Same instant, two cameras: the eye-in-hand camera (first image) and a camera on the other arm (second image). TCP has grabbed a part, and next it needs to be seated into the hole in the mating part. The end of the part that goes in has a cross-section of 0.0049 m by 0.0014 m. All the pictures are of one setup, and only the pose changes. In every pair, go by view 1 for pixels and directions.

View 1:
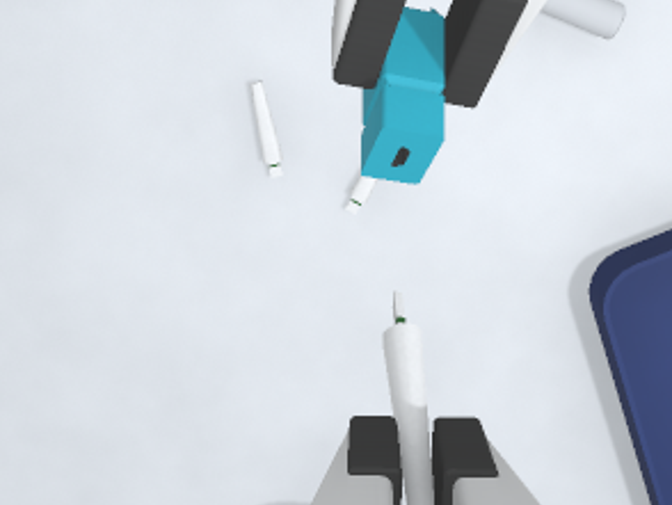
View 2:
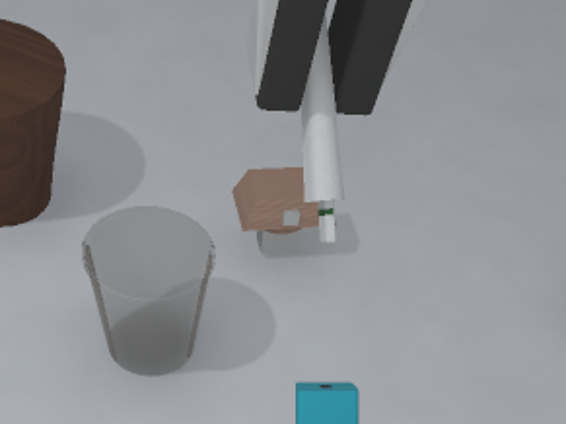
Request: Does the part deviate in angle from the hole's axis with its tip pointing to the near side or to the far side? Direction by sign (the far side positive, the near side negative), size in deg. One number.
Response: 4.0

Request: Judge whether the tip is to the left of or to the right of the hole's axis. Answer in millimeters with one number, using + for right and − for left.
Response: -0.4

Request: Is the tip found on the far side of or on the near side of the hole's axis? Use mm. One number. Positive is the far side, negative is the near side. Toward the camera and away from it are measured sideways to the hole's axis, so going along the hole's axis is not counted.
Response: 1.2
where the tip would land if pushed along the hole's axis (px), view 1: [399, 161]

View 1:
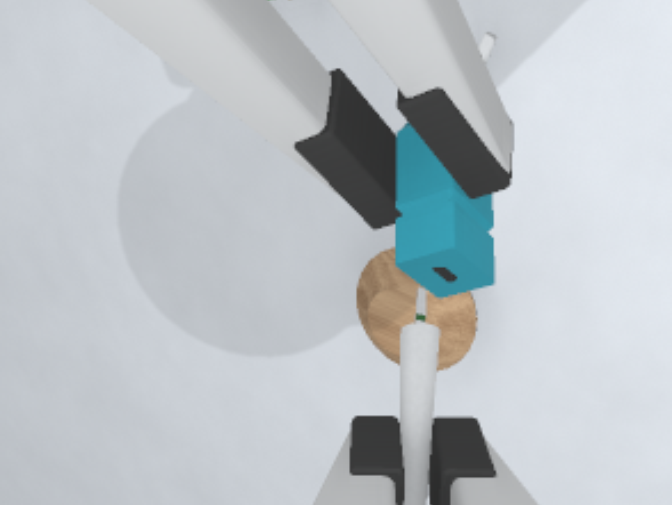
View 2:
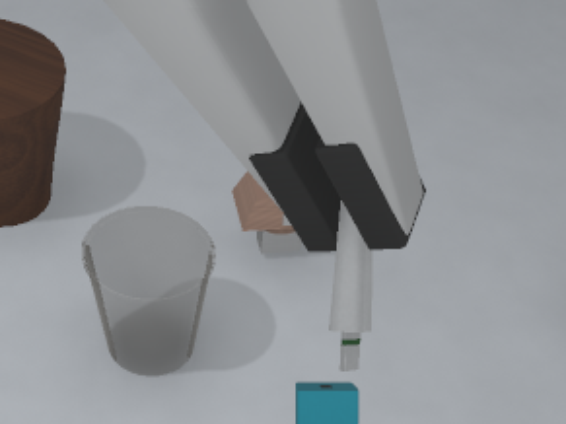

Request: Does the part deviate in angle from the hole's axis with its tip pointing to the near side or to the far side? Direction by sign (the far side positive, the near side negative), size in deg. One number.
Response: 0.0

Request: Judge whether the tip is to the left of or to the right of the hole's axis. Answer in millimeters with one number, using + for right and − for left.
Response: -3.6

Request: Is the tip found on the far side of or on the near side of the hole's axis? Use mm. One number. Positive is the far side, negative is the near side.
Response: 0.8
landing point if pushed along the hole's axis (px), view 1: [421, 277]

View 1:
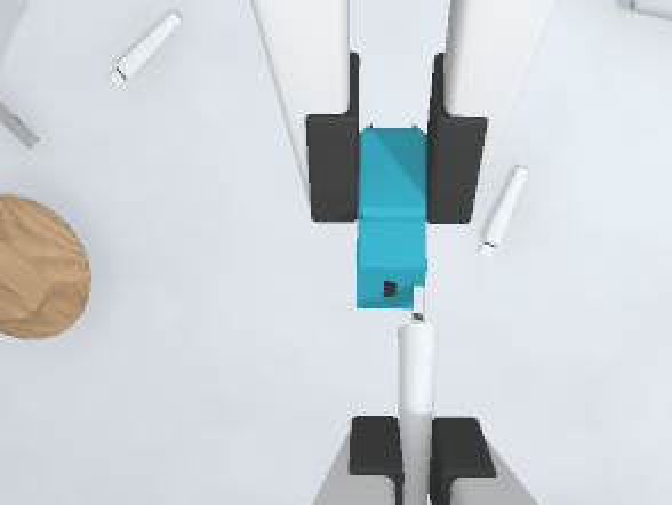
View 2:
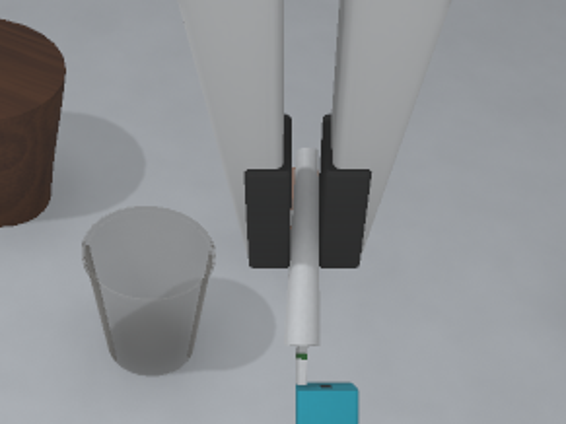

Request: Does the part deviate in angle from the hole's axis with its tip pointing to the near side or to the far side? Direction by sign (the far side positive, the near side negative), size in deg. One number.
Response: -3.9

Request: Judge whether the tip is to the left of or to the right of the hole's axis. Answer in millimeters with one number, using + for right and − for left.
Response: 4.3
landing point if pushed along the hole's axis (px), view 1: [419, 289]

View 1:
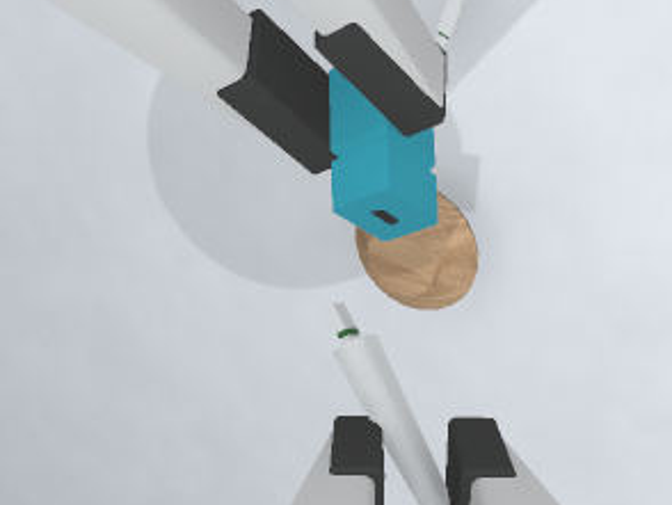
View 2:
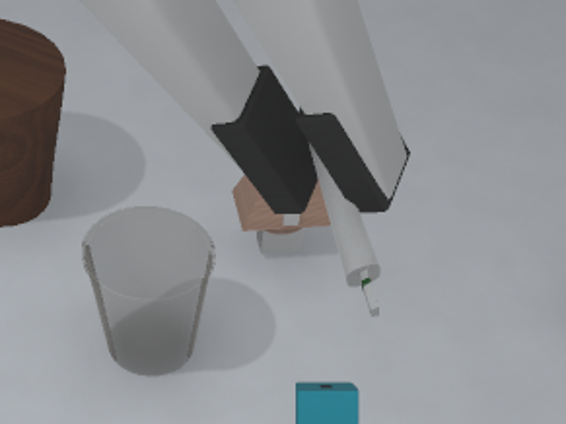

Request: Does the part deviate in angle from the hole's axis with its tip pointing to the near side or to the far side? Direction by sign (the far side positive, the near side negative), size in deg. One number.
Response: -7.3

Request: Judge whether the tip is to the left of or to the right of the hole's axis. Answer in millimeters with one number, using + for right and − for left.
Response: -7.7

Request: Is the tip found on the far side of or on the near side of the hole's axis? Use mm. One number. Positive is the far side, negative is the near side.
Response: 2.3
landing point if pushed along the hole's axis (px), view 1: [332, 226]
